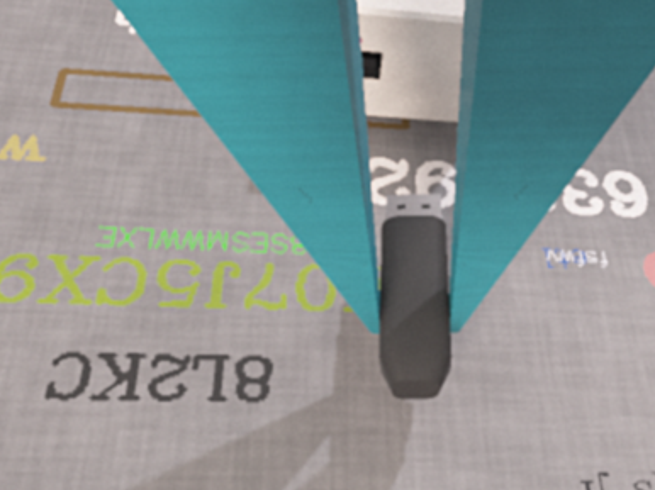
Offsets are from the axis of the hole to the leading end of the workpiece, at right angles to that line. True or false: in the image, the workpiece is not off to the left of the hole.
True
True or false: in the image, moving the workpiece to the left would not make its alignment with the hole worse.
True
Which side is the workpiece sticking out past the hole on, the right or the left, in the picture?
right
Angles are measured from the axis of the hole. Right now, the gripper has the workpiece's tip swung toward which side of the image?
Right
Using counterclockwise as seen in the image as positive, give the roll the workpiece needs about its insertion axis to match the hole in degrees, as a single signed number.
-8.4
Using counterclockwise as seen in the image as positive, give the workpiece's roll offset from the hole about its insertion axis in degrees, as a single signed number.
8.4
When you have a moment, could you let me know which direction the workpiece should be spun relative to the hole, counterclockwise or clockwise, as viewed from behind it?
Clockwise
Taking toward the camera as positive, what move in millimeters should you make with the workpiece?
5 mm
